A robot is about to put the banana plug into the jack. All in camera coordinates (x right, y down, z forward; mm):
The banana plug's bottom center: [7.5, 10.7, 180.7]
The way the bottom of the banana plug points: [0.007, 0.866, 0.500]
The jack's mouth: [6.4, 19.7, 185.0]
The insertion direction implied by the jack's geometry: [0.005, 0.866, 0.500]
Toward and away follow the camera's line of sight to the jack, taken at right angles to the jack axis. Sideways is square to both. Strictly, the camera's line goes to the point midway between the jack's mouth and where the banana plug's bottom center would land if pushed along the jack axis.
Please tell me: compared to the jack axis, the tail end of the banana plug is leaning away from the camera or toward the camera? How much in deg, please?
0 degrees
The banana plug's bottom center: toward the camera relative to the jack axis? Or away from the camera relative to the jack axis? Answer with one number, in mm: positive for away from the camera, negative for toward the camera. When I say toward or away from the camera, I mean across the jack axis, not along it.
1
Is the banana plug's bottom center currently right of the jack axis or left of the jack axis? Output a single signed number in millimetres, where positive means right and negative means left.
1
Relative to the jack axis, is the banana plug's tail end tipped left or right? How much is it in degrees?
0 degrees
